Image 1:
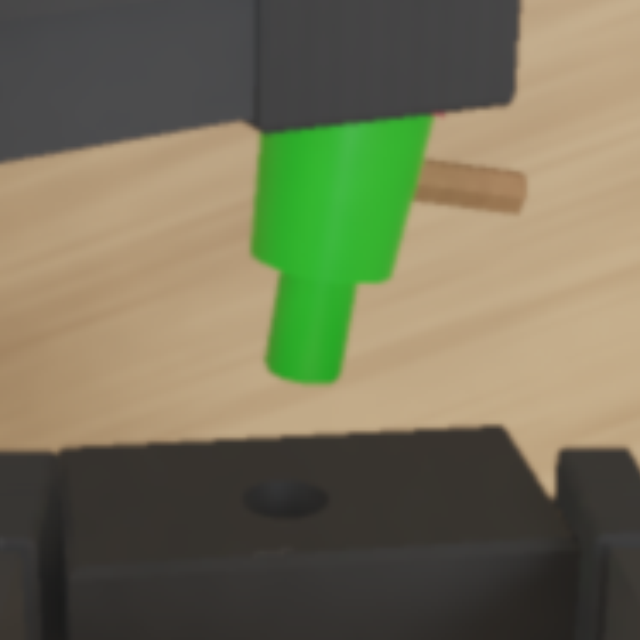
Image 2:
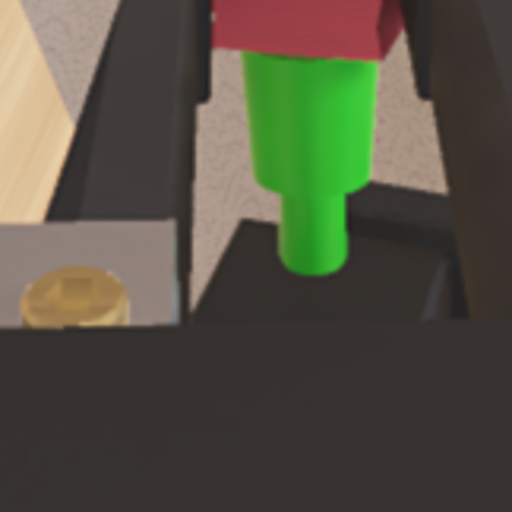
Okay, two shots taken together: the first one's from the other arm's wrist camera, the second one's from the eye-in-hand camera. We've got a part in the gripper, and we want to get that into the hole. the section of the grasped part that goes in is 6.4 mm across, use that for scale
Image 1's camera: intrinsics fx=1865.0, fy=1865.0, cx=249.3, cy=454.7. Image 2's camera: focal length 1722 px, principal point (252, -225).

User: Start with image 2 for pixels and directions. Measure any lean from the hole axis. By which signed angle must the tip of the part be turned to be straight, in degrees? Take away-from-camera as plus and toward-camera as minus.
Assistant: +10°

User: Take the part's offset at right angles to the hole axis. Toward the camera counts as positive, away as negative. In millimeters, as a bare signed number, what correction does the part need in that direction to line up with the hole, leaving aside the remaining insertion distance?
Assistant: 1.0

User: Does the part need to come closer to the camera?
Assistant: Yes.

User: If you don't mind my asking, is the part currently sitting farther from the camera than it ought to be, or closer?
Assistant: farther

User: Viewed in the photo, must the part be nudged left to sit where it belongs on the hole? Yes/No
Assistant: Yes

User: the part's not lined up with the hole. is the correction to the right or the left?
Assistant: to the left
